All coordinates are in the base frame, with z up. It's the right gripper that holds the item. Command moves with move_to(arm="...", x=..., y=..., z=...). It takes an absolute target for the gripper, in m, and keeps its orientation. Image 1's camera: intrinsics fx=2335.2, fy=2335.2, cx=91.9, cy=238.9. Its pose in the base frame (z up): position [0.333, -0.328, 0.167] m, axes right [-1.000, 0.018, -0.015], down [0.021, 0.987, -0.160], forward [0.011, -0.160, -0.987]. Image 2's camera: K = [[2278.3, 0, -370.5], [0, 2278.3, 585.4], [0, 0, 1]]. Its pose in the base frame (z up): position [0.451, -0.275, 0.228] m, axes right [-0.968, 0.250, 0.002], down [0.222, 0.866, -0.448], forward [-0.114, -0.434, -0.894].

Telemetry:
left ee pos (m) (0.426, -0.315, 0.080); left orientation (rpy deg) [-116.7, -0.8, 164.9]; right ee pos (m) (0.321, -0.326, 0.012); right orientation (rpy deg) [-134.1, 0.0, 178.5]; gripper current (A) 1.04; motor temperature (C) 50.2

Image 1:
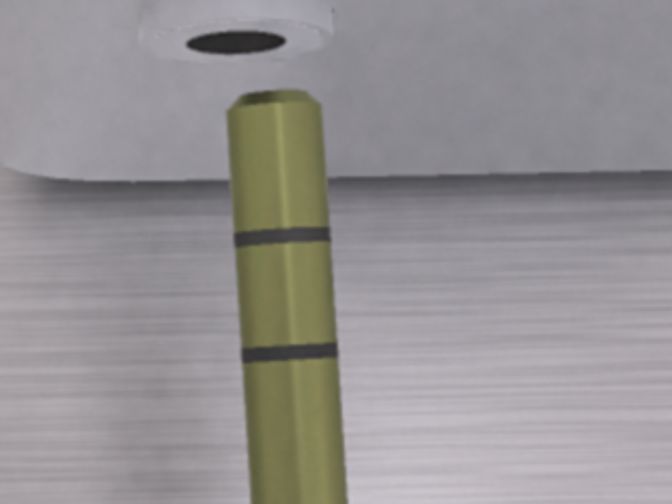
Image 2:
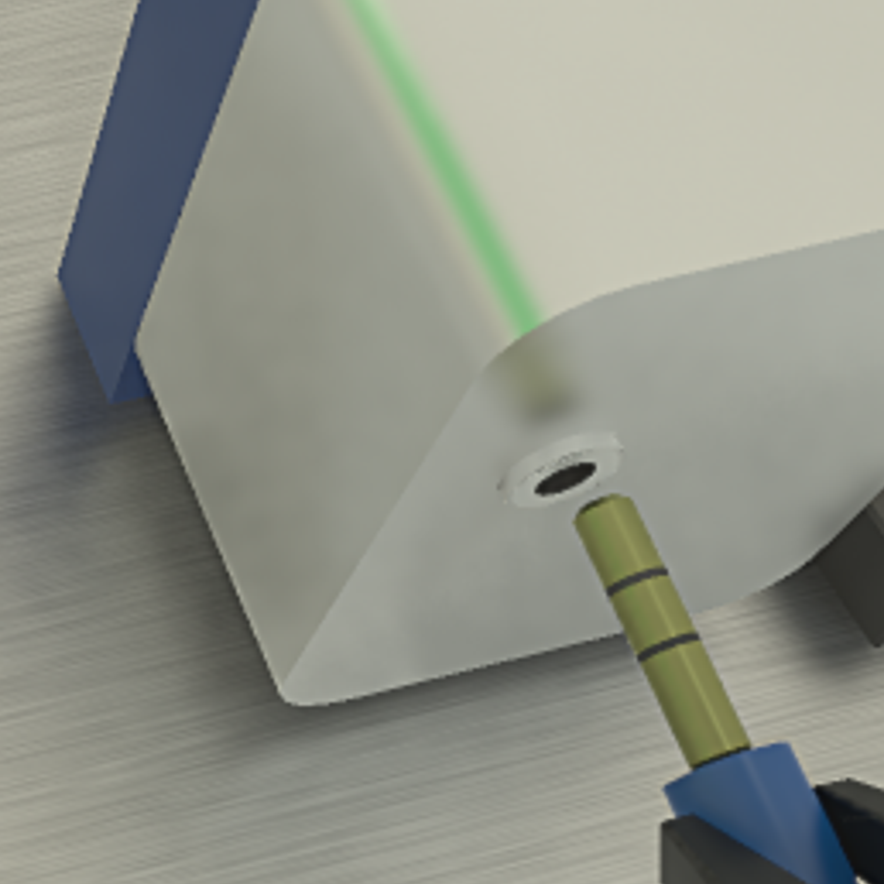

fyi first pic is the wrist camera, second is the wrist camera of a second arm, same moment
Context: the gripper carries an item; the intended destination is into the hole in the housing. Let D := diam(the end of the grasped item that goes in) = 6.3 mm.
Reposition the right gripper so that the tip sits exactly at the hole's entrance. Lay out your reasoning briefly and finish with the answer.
Now at (0.321, -0.326, 0.012)
Move by (0.002, -0.003, 0.000)
x: 0.321 + 0.002 = 0.323
y: -0.326 - 0.003 = -0.329
z: 0.012 + 0.000 = 0.012
=> move_to(arm="right", x=0.323, y=-0.329, z=0.012)
